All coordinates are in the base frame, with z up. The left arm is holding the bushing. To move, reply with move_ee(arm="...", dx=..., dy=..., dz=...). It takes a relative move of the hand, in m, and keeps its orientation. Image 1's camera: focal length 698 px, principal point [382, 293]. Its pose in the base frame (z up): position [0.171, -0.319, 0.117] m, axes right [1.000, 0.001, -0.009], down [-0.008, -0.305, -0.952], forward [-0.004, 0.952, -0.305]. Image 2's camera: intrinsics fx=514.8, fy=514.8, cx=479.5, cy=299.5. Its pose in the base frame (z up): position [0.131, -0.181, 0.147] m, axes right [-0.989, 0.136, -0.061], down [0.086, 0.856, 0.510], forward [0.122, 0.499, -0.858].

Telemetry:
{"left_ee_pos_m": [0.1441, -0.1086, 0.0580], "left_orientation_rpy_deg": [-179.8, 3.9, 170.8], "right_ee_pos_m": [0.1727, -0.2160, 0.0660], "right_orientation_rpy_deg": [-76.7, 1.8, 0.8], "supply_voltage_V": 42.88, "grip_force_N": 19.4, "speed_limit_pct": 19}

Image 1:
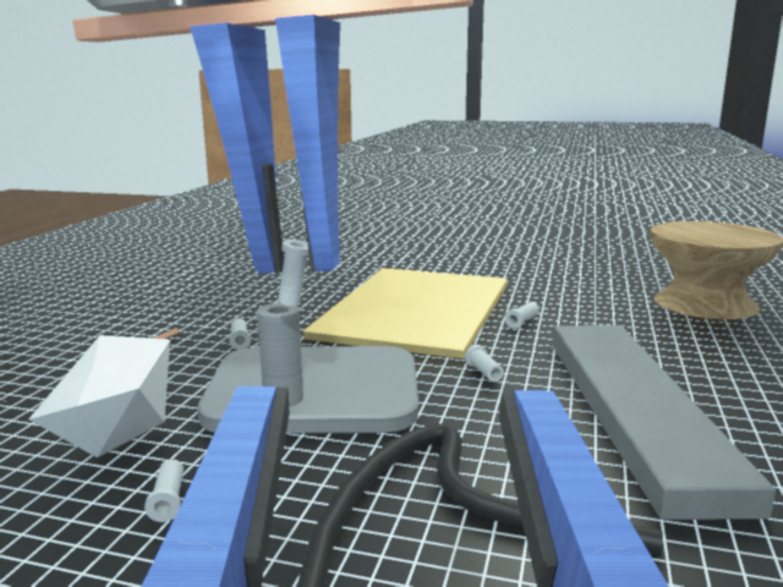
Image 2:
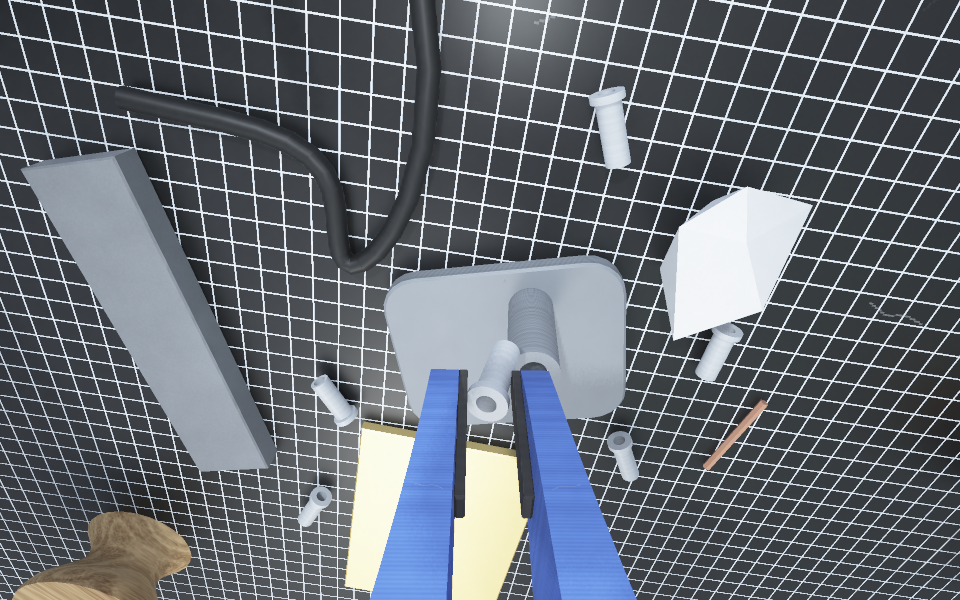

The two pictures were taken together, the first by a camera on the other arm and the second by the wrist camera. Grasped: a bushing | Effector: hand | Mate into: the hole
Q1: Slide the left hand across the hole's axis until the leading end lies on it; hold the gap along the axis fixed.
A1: move_ee(arm="left", dx=-0.0057, dy=0.0128, dz=0.0000)
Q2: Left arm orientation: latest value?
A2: [-179.8, 3.9, 170.8]
